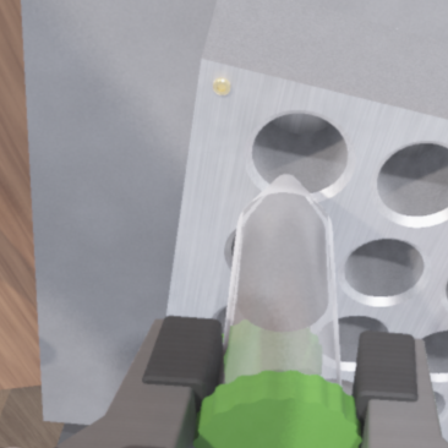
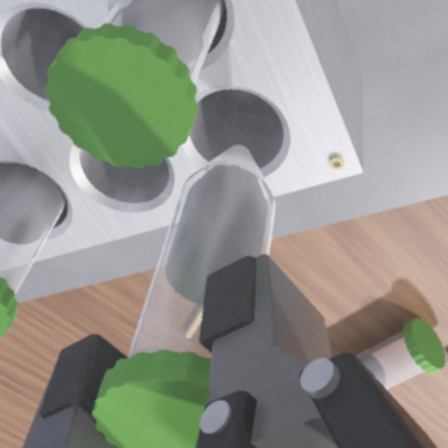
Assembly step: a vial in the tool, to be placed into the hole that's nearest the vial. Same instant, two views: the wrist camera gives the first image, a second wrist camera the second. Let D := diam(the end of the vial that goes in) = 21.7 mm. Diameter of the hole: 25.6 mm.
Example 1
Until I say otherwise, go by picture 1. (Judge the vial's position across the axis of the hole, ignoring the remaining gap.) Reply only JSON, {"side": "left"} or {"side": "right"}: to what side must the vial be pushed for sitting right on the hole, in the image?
{"side": "right"}
